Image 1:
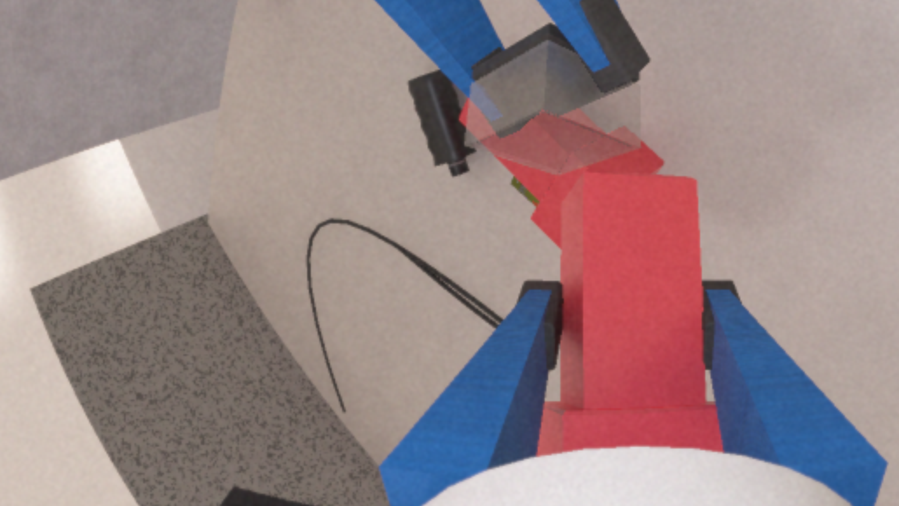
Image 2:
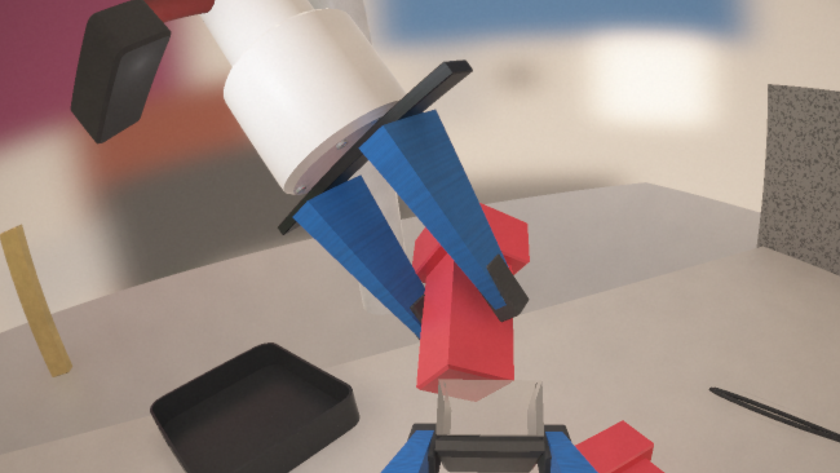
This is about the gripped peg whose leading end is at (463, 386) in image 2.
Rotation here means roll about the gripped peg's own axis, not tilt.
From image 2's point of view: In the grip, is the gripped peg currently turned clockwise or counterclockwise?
counterclockwise

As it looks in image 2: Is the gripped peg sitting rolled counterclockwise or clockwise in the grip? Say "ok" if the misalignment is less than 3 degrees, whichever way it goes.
counterclockwise

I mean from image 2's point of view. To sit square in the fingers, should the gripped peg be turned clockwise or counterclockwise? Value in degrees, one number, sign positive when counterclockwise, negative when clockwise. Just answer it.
-15.8

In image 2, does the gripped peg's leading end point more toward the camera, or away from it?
toward

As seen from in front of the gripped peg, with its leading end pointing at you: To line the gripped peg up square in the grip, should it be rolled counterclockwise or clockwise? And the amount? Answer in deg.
clockwise, 15.8 degrees
